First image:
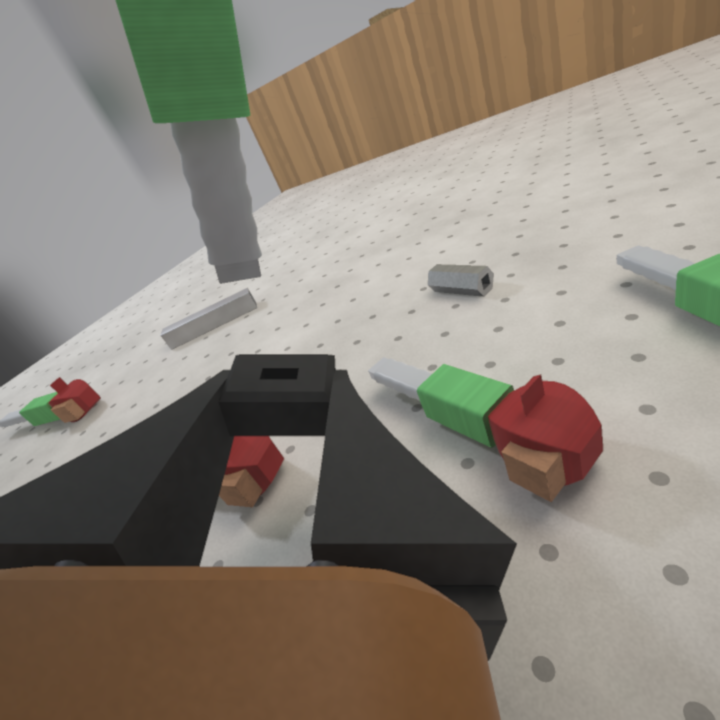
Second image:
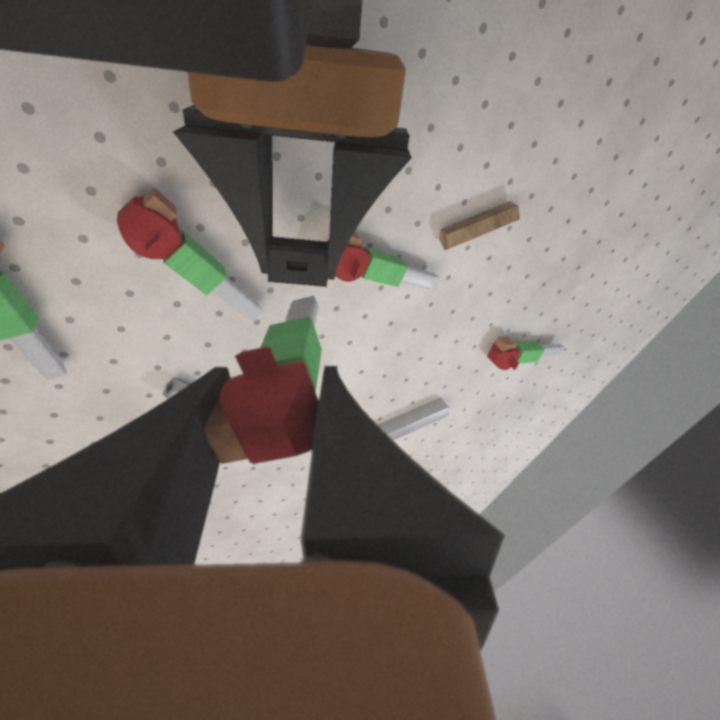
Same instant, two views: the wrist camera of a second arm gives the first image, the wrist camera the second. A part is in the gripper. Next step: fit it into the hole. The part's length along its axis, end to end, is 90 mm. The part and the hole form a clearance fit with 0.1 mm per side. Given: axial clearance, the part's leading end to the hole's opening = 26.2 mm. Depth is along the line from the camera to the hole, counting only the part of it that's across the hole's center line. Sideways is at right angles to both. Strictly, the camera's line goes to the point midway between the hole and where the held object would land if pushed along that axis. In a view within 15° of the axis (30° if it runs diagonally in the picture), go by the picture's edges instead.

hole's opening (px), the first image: (279, 373)
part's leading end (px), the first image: (239, 276)
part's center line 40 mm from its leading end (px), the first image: (192, 74)
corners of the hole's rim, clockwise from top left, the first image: (262, 368), (299, 368), (297, 379), (259, 379)
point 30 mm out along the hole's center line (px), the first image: (261, 275)
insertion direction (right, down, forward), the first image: [0.00, 0.76, 0.65]
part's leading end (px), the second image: (305, 302)
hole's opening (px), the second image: (296, 266)
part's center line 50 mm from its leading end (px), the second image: (289, 361)
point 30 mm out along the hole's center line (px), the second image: (287, 290)
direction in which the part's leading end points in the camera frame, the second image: [-0.01, -0.51, 0.86]
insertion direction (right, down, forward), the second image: [-0.01, -0.54, 0.84]
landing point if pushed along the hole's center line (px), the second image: (311, 280)
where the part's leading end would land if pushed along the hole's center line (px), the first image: (257, 358)

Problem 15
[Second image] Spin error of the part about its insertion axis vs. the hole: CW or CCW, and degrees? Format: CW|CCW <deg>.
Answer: CCW 19.0

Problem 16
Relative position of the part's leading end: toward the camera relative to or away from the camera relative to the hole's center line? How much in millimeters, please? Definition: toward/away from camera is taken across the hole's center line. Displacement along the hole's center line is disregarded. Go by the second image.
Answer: away, 4 mm

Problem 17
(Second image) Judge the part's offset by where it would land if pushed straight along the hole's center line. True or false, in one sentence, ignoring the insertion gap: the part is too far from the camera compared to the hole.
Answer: True, it is too far from the camera.

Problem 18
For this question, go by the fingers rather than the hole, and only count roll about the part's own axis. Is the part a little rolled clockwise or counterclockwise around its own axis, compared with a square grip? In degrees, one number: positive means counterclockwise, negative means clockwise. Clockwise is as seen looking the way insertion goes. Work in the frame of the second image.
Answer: +13.5

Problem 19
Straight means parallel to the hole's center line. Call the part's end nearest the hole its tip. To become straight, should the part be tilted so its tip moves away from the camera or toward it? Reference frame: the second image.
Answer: It should be tilted so its tip moves toward the camera.

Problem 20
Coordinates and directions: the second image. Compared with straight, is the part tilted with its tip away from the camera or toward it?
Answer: It's tilted with its tip away from the camera.
